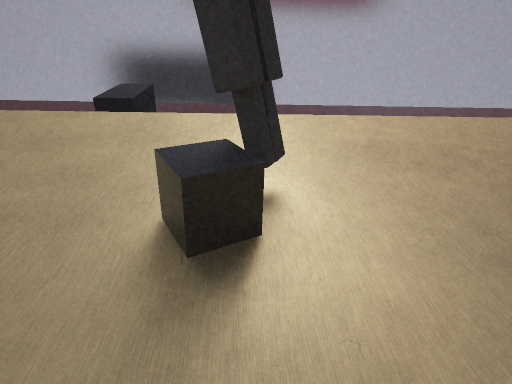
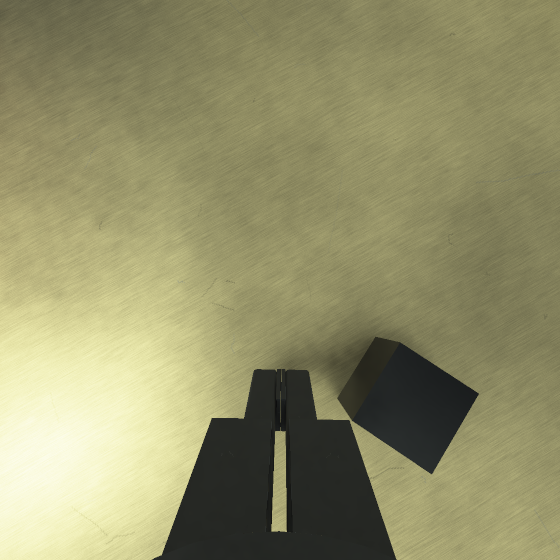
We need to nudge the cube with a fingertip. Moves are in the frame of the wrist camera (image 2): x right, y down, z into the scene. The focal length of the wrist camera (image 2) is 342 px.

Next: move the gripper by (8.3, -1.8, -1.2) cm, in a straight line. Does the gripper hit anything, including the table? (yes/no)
yes
